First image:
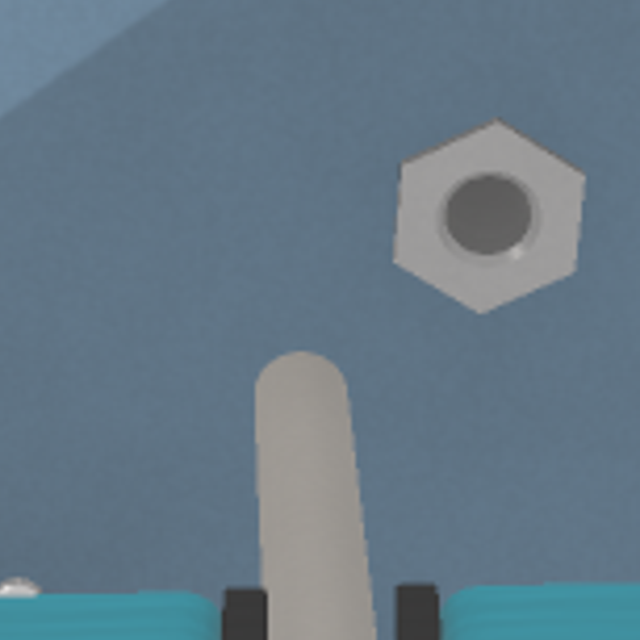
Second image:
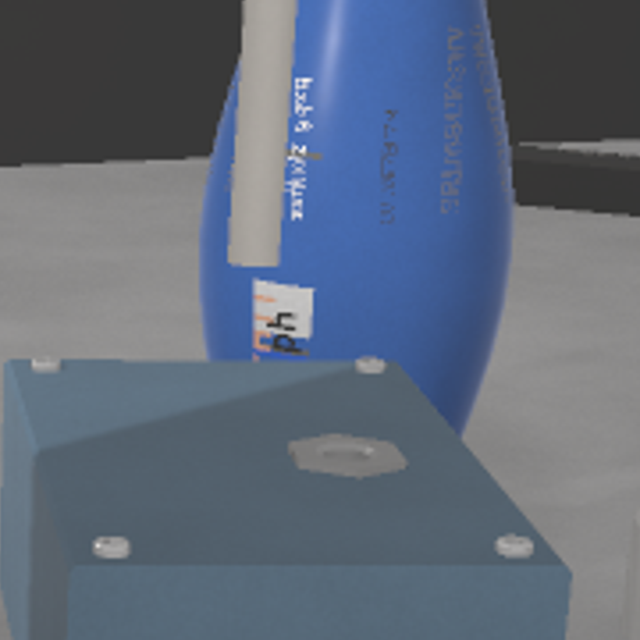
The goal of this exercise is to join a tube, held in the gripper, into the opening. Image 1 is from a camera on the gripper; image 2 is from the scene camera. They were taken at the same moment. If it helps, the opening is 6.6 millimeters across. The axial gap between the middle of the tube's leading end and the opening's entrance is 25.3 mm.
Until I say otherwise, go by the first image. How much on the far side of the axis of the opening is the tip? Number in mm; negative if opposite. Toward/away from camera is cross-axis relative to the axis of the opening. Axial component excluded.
+0.5

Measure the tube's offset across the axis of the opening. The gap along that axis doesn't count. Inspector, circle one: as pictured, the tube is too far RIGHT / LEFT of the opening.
Left

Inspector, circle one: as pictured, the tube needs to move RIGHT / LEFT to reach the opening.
Right

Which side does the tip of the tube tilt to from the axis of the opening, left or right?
Left

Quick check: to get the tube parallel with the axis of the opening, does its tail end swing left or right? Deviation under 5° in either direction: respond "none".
none

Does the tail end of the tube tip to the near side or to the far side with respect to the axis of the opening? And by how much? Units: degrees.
Near side, 5°
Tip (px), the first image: (300, 395)
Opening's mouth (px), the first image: (489, 219)
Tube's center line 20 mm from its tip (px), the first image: (310, 521)
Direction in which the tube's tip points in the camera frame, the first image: [-0.05, -0.30, 0.95]
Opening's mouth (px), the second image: (346, 451)
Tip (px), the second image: (252, 263)
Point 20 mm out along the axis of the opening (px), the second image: (357, 300)
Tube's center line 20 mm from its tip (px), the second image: (263, 101)
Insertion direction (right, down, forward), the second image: [-0.02, 0.94, 0.35]
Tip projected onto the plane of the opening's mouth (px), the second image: (241, 457)
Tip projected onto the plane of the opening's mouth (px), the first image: (300, 239)
